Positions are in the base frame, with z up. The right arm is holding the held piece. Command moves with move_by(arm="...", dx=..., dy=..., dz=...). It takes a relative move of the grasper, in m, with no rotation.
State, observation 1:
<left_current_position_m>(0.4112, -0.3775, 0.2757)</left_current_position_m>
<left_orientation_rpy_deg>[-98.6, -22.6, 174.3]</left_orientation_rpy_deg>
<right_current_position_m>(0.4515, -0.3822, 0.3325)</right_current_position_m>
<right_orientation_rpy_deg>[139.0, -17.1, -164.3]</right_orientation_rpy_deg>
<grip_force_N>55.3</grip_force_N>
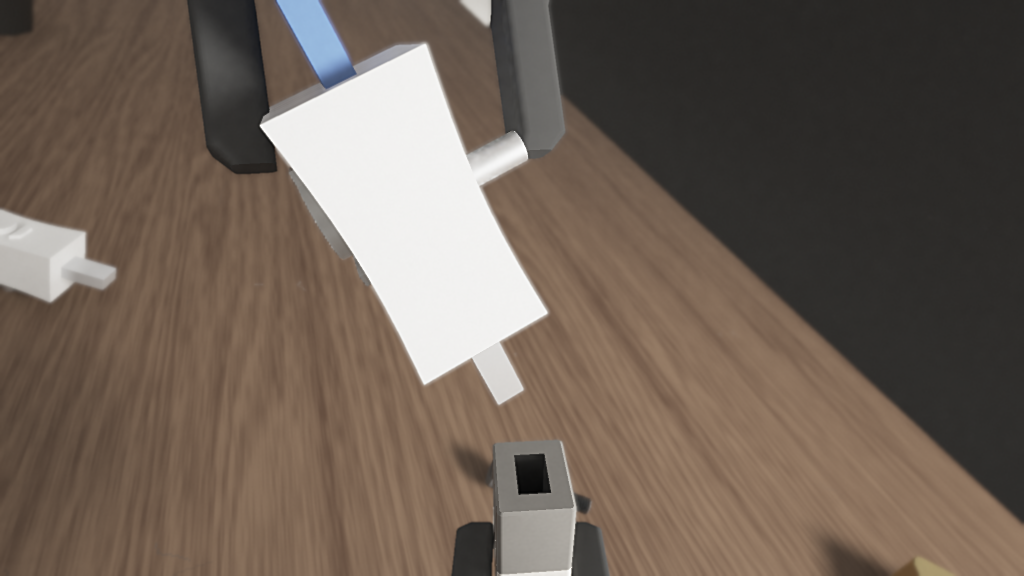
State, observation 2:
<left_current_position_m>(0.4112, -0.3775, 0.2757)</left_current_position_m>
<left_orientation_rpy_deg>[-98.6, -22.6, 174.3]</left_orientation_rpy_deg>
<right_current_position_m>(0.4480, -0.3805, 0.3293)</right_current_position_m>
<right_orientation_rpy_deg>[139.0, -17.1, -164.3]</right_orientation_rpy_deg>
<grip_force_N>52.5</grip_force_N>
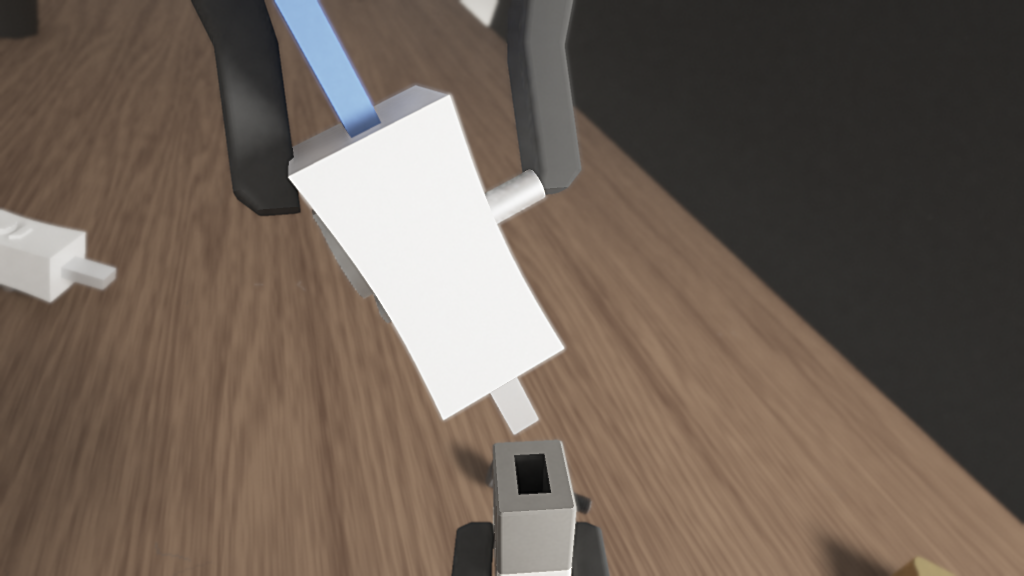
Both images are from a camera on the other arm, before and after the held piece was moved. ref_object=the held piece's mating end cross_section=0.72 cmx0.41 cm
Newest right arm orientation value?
[139.0, -17.1, -164.3]
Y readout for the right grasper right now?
-0.3805 m
